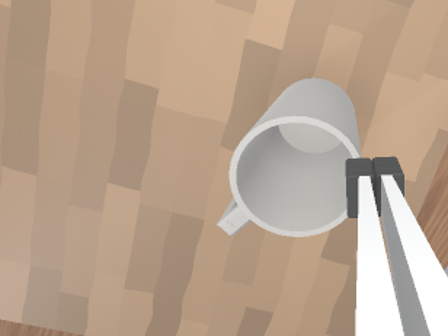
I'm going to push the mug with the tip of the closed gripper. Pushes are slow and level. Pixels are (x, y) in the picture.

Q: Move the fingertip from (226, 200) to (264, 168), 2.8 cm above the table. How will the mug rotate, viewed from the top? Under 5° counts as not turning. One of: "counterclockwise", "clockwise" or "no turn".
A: no turn
